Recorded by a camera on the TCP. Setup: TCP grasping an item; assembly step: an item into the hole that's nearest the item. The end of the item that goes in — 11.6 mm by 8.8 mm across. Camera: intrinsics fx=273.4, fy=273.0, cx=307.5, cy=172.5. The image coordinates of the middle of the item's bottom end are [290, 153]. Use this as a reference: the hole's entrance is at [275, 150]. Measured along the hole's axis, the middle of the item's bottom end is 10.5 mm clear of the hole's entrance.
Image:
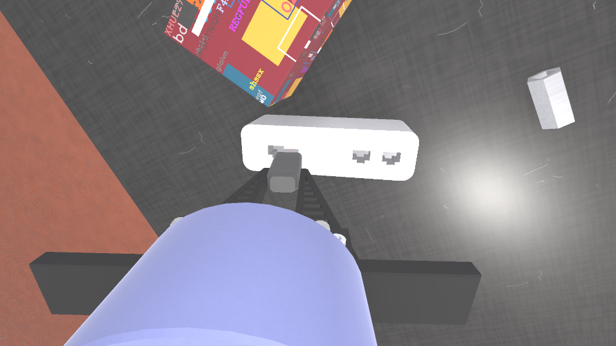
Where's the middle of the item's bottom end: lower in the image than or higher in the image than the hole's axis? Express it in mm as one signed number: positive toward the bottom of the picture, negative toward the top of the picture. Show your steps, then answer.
Tip at [290, 153], hole at [275, 150]
Gap along the axis ≈ 10.5 mm
Pushed straight in, it lands at [293, 149]
Its miss has a component of 1.9 px toward the top of the picture
Scale that way ≈ 1.31 px/mm
Offset = 1.9 / 1.31 = 1.5 mm
=> -1.5

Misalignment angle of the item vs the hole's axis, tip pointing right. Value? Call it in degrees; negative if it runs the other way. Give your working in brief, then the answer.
Tip at [290, 153]
50 mm back along its center line: [282, 183]
If it were straight, that would be at [271, 181]
The difference has a component of 11.6 px right
At about 1.87 px/mm, that's 11.6 / 1.87 = 6.2 mm
Its back end leans asin(6.2 / 50) = 7° that way, so its tip points left
=> -7

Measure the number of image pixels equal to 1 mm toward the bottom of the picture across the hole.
1.3

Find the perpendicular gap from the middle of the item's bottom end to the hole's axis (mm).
13.0
